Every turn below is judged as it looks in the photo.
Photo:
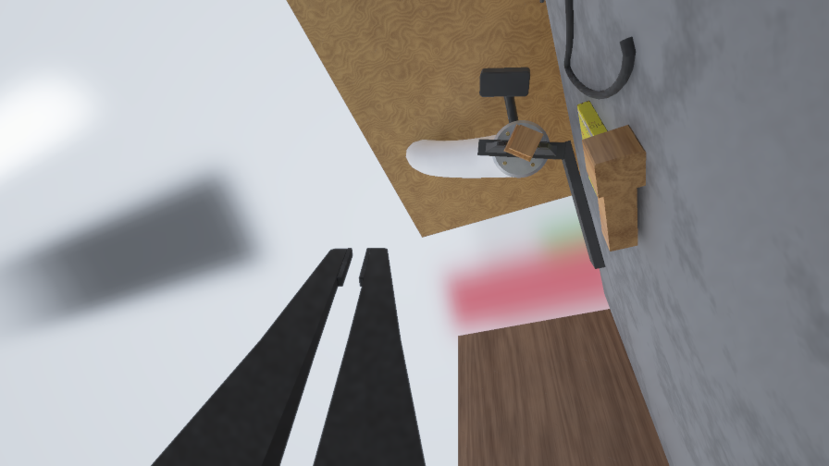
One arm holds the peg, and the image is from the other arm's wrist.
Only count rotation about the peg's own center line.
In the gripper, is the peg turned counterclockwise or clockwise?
Clockwise
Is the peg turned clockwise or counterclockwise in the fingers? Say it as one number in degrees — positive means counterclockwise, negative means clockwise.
-19.9
